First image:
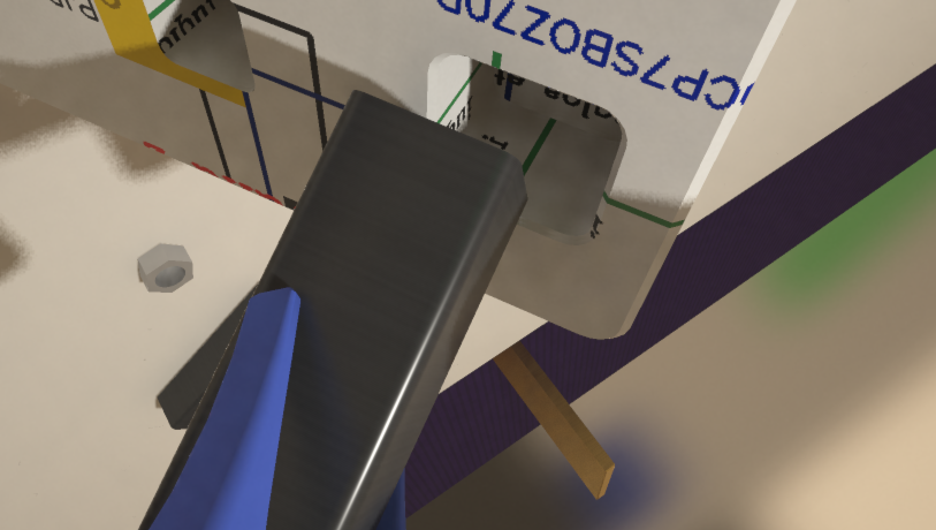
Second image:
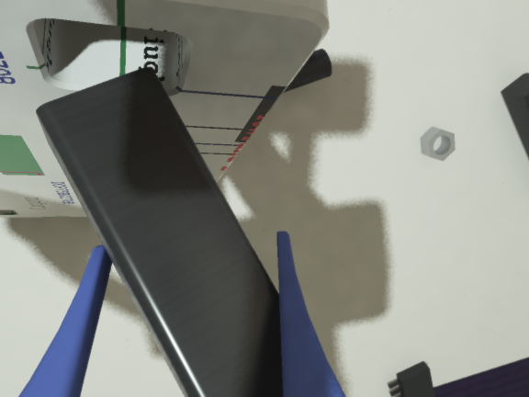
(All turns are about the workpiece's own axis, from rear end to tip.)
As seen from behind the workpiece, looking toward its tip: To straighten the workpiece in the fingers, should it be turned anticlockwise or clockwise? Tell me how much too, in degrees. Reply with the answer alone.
Anticlockwise, 24°

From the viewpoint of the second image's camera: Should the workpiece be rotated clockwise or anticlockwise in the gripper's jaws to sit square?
Anticlockwise
